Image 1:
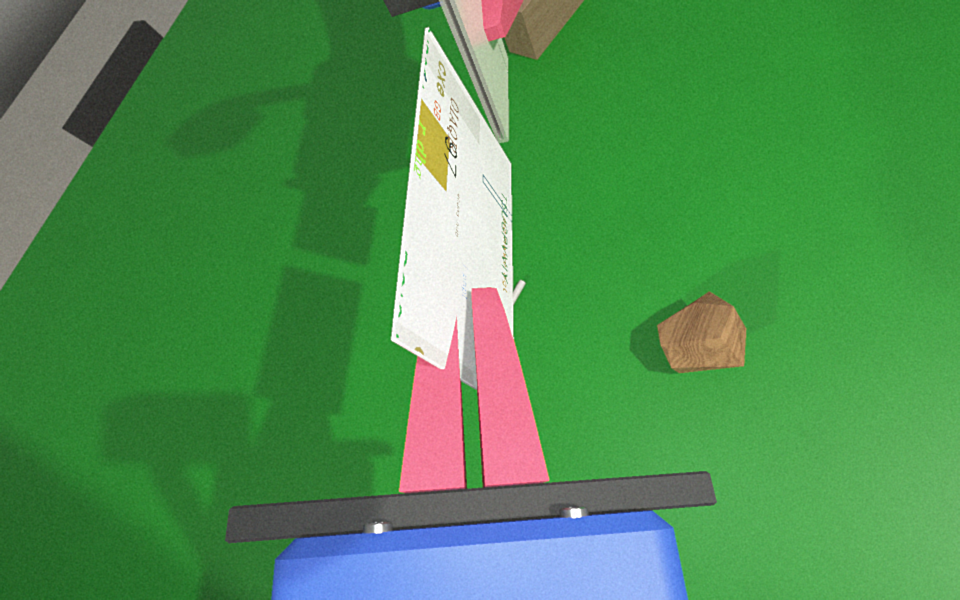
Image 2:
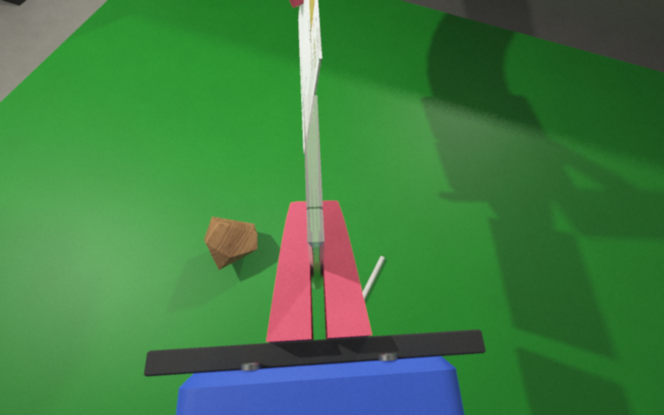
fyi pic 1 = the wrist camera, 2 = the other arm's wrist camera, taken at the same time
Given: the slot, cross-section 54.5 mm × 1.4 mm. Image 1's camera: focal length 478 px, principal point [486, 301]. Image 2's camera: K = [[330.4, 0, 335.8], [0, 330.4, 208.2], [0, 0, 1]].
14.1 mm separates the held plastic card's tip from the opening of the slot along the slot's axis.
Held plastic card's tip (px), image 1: [474, 105]
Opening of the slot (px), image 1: [478, 79]
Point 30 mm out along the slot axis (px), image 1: [476, 152]
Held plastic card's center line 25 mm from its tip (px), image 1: [472, 169]
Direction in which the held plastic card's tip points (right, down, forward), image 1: [0.01, -0.89, 0.45]
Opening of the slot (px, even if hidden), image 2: [312, 150]
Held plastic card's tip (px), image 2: [311, 115]
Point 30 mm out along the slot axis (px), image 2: [309, 88]
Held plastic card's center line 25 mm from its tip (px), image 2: [308, 65]
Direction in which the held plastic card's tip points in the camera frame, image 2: [0.07, 0.92, -0.38]
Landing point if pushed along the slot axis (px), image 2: [312, 146]
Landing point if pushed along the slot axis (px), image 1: [475, 73]
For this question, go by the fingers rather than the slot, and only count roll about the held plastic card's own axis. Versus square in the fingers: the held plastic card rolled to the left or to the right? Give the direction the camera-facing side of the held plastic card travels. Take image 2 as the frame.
Right
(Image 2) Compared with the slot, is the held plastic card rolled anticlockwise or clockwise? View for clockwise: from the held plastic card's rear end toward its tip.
Anticlockwise
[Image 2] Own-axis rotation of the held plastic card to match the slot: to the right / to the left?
Left
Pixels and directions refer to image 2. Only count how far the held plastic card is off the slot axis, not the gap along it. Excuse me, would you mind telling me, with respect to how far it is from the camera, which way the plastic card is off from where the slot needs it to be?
Too near the camera
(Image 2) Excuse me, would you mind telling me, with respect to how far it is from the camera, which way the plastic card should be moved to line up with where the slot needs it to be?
Farther from the camera
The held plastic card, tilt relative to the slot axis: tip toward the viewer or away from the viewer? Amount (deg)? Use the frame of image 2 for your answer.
1 deg away
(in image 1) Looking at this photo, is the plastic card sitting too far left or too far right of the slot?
It's sitting too far left.
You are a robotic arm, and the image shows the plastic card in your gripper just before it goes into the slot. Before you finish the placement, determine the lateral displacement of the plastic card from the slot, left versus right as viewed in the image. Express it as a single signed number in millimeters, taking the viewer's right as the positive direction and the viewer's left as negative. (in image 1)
-1 mm
